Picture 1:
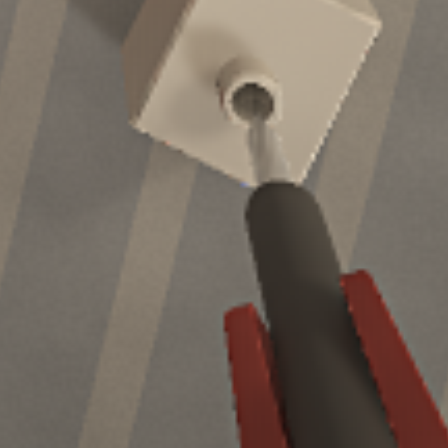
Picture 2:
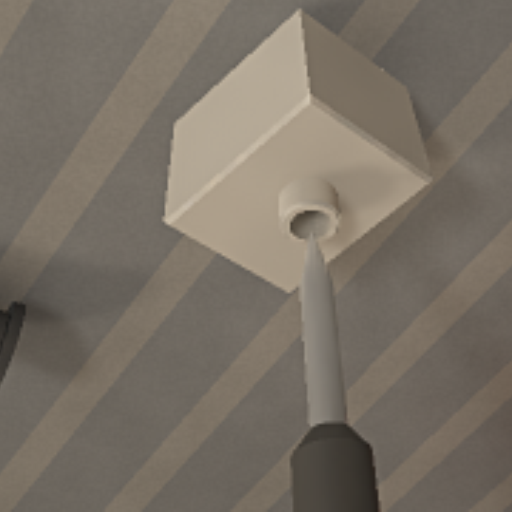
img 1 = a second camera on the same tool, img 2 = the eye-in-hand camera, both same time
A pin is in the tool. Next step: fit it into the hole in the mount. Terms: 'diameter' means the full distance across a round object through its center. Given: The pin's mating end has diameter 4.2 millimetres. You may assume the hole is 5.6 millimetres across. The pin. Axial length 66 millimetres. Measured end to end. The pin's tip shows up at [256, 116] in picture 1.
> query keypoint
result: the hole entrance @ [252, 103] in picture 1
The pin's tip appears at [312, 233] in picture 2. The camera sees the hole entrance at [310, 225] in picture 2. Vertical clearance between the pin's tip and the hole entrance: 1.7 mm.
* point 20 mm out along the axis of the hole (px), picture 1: [285, 216]
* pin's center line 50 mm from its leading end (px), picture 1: [337, 415]
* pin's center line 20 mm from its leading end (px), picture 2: [328, 423]
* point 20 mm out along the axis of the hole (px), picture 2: [327, 393]
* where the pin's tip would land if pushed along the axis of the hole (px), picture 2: [310, 222]
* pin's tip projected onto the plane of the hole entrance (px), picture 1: [253, 107]
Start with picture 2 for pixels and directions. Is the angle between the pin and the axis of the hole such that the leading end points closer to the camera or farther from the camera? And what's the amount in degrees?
closer, 9 deg
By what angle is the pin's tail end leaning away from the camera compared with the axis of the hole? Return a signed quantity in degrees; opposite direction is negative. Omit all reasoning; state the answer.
9
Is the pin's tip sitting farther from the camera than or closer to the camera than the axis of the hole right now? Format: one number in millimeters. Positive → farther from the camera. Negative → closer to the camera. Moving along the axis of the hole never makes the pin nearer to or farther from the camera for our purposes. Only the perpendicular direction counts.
-0.6
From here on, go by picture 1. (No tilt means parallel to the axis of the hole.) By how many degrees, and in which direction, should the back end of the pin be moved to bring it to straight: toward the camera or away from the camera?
9°, away from the camera
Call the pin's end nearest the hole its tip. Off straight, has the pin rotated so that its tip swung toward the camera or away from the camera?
Away from the camera
